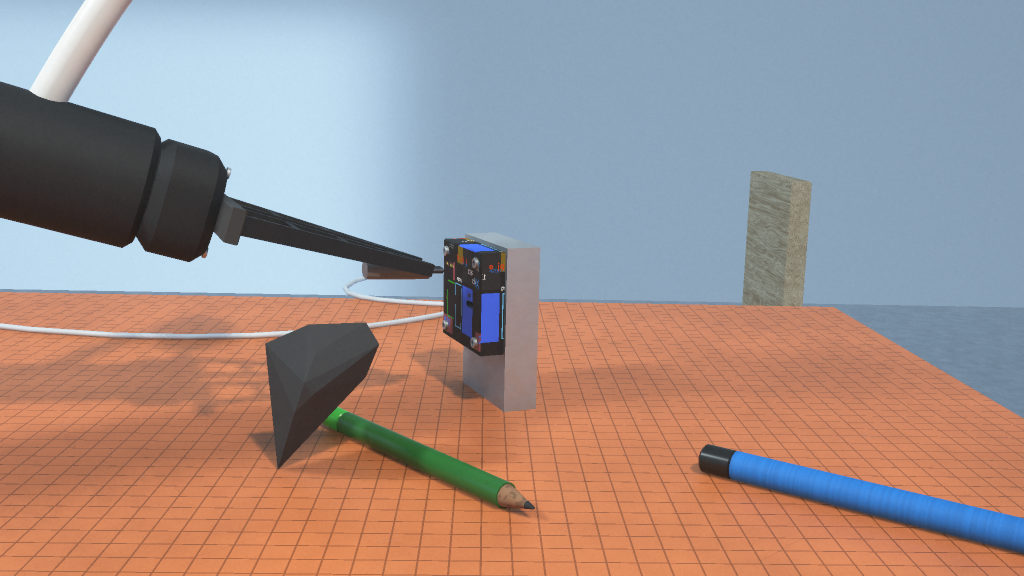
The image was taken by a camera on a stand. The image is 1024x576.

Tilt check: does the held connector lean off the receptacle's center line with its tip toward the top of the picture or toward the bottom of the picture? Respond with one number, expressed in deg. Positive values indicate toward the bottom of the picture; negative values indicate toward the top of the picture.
2.2
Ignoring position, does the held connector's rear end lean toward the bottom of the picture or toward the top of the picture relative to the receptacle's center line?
up
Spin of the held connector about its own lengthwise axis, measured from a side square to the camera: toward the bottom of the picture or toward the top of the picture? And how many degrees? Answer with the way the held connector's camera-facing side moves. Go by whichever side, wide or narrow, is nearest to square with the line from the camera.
down, 10.1°
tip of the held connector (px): (441, 269)
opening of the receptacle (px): (469, 304)
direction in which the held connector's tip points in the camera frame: [0.94, -0.01, 0.34]
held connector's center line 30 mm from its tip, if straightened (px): (380, 272)
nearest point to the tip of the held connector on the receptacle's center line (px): (441, 306)
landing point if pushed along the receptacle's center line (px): (469, 268)
